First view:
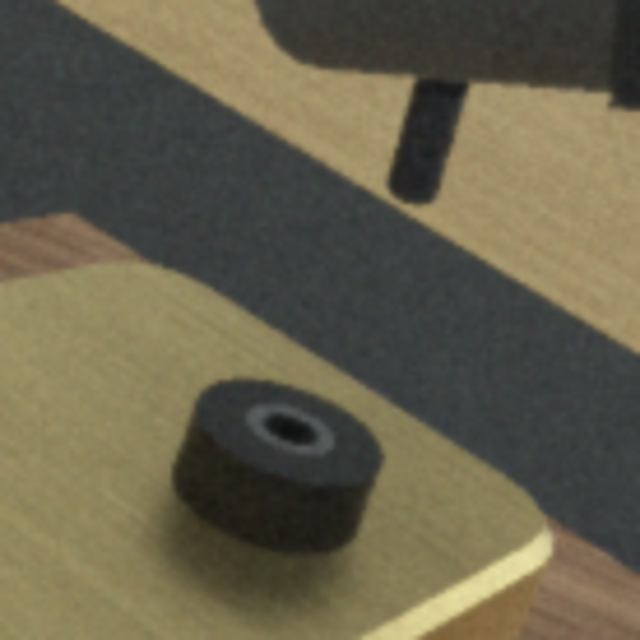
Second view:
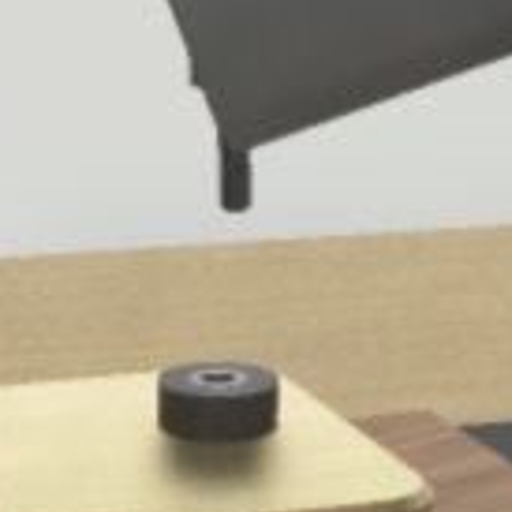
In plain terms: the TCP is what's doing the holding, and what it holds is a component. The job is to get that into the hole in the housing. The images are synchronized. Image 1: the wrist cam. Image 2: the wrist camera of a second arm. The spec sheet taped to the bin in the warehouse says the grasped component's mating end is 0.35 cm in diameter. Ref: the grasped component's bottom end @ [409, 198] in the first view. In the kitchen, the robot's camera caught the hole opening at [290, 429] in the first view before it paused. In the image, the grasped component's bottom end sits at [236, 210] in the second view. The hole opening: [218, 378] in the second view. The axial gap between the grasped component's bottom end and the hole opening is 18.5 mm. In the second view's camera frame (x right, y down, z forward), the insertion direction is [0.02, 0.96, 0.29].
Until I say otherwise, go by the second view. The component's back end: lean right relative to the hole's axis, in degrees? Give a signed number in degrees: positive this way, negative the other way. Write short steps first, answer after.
Lower end at [236, 210]
10 mm back along its center line: [233, 118]
If it were straight, that would be at [236, 117]
The difference has a component of 3.8 px left
At about 9.52 px/mm, that's 3.8 / 9.52 = 0.4 mm
Its back end leans asin(0.4 / 10) = 2° that way, so its lower end points right
Final answer: -2

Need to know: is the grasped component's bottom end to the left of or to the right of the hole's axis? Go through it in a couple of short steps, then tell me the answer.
Lower end at [236, 210], hole at [218, 378]
Gap along the axis ≈ 18.5 mm
Pushed straight in, it lands at [234, 375]
Its miss has a component of 16.3 px right
Scale that way ≈ 9.2 px/mm
Offset = 16.3 / 9.2 = 1.8 mm
Final answer: right

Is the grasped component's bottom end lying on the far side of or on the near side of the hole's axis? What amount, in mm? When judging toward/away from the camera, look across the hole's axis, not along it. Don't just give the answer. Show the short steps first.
The second view: lower end at [236, 210], hole at [218, 378]
The first view: lower end at [409, 198], hole at [290, 429]
Let g be the gap along the axis, d the offset away from the second view's camera, and s the offset to the right in the second view
s ≈ 1.8 mm
In the second view it looks 18.0 mm out along the axis: 0.96 g + 0.28 d = 18.0
In the first view it looks 2.0 mm across the axis (right is positive): 0.75 d + 0.66 s = 2.0
Solving: g = 18.4 mm, d = 1.1 mm
Final answer: far side, 1.1 mm
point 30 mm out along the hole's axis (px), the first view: [440, 23]
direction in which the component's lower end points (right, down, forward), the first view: [-0.27, 0.94, 0.22]
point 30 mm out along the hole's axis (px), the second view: [220, 104]
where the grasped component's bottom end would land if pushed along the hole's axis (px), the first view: [317, 443]

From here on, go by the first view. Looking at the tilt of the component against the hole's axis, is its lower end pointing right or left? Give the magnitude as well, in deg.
right, 4°
